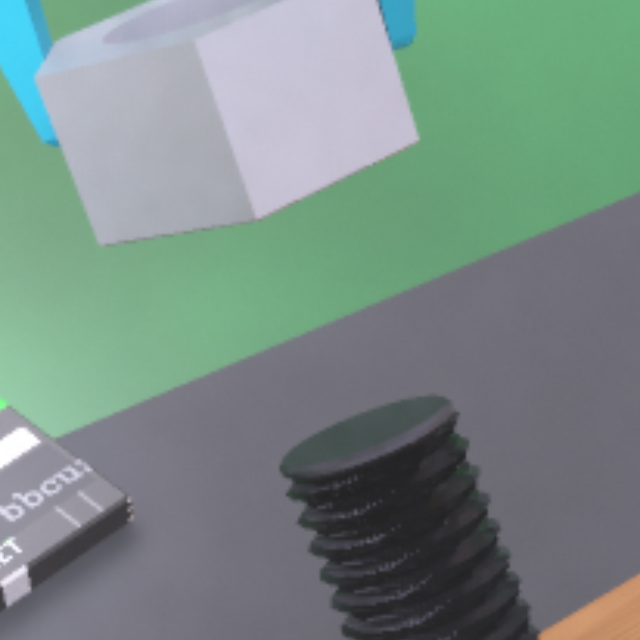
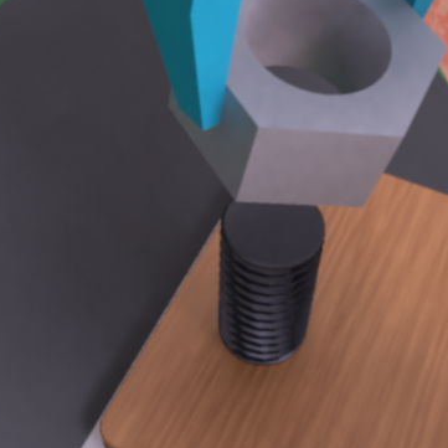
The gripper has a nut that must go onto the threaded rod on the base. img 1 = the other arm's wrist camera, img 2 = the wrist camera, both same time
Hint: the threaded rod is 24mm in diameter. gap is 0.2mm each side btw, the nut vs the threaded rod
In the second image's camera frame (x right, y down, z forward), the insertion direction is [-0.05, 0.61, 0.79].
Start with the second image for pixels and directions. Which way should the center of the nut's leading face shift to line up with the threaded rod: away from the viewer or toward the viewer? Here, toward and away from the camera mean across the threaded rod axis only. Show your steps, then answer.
The second image: leading end at (290, 116), threaded rod at (273, 223)
The first image: leading end at (259, 171), threaded rod at (363, 430)
Let g be the gap along the axis, d the offset away from the second image's camera, and s the offset to the right in the second image
s ≈ 1.0 mm
In the second image it looks 19.7 mm out along the axis: 0.62 g + 0.79 d = 19.7
In the first image it looks 33.1 mm out along the axis: 0.98 g + 0.14 d - 0.14 s = 33.1
Solving: g = 34.2 mm, d = -1.9 mm
Final answer: Away
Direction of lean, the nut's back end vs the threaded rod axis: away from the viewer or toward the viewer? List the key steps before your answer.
If it were straight, the nut would be seen about 46° from end-on
It's seen about 41° from end-on
Its back end leans 46 - 41 = 5° toward the viewer, so its leading end points away from the viewer
Final answer: Toward
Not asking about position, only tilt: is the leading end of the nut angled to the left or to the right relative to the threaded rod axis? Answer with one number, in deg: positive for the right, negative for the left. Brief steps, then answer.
Leading end at (290, 116)
20 mm back along its center line: (318, 37)
If it were straight, that would be at (300, 26)
The difference has a component of 18.6 px to the right
At about 6.22 px/mm, that's 18.6 / 6.22 = 3.0 mm
Its back end leans asin(3.0 / 20) = 9° that way, so its leading end points to the left
Final answer: -9
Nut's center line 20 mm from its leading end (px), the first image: (202, 8)
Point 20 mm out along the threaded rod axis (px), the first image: (305, 279)
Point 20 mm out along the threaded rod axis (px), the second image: (280, 161)
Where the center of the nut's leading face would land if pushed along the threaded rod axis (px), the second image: (277, 230)
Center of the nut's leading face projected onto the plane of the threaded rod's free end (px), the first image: (360, 435)
